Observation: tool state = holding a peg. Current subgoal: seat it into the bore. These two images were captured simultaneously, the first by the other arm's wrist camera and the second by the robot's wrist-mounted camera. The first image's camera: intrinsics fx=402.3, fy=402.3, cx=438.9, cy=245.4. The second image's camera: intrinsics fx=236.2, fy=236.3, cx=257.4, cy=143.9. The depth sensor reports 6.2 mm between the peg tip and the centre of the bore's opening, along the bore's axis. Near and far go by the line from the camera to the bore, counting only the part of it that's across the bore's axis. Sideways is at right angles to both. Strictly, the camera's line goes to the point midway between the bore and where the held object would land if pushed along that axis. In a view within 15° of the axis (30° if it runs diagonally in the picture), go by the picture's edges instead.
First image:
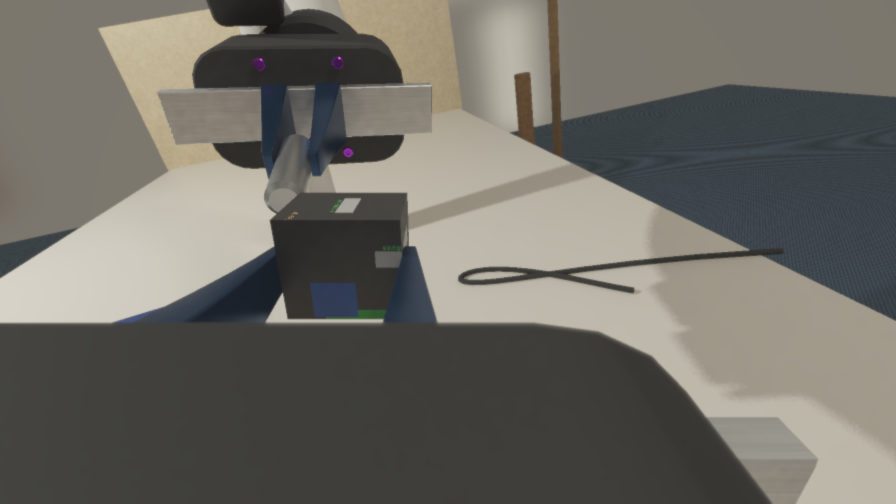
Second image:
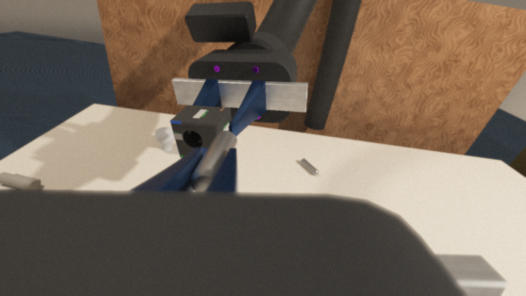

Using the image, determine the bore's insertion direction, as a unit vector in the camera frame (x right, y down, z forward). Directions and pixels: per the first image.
[0.00, 0.40, -0.92]

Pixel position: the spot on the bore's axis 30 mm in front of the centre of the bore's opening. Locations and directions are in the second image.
(164, 171)

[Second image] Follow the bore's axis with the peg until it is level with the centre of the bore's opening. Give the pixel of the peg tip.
(230, 134)

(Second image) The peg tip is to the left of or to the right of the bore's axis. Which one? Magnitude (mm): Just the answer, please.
right, 15.2 mm

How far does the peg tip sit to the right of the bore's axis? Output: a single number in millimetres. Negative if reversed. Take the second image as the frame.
+15.2

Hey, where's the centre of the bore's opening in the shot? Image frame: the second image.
(192, 139)

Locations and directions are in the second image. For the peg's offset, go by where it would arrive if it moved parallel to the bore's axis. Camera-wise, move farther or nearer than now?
Farther

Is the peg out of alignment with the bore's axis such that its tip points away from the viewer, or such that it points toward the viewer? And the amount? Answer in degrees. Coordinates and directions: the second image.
away, 15°

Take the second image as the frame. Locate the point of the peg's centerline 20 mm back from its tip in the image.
(219, 156)

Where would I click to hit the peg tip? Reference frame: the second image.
(226, 140)

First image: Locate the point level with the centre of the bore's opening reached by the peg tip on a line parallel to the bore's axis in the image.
(276, 208)

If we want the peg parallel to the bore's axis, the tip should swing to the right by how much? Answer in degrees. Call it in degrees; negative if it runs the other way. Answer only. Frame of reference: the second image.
+2

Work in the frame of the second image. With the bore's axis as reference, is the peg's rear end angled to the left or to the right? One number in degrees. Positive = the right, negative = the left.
+2

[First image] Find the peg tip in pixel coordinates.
(284, 201)

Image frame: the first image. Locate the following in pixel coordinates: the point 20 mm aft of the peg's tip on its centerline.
(291, 174)

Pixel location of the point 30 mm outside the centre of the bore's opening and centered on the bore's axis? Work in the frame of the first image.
(378, 197)

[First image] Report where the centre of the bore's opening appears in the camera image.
(364, 228)

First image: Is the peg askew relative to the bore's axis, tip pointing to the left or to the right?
right

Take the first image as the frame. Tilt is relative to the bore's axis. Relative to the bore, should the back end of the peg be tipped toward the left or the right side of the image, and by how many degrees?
Toward the right side, 11 degrees

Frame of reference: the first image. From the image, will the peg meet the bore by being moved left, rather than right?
No

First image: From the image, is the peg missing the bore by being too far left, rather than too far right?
Yes
